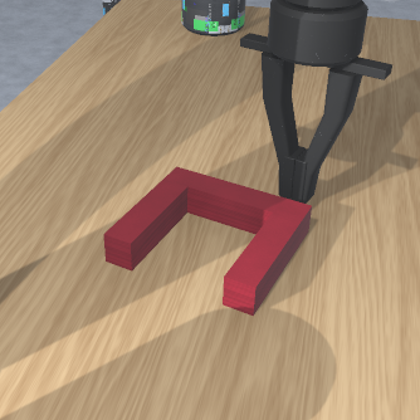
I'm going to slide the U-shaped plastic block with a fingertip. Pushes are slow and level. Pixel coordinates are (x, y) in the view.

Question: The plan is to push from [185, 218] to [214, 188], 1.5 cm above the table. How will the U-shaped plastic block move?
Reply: It slides, and turns clockwise by about 10° (seen from above).
